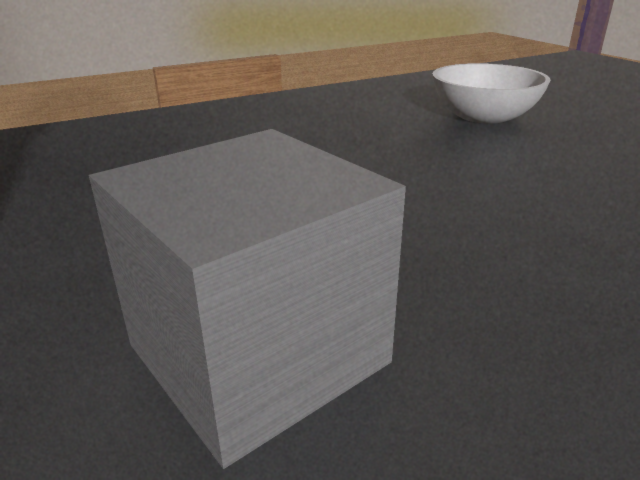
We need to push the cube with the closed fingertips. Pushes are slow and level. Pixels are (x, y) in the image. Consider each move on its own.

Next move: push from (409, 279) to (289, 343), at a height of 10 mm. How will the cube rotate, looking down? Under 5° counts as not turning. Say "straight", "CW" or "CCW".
CW

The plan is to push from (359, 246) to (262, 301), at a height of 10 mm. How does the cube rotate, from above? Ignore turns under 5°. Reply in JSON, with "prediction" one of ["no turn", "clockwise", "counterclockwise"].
{"prediction": "counterclockwise"}

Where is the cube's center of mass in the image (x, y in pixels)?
(251, 275)

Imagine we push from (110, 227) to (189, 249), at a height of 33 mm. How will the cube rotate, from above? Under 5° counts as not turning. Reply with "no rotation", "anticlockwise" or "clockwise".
no rotation
